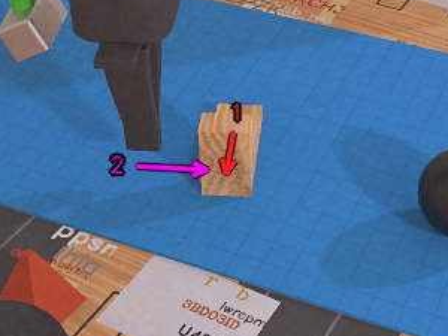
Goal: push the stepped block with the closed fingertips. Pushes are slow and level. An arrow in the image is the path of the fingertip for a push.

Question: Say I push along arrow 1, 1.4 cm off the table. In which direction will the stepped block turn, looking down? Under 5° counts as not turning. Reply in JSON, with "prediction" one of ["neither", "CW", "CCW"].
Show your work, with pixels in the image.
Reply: The push goes from (233, 133) to (226, 172).
In the image, it goes mostly down.
The center of mass is at (230, 148).
The push's line passes through the center of mass.
Pushing down, through the center of mass, slides it with almost no turn.
Answer: {"prediction": "neither"}
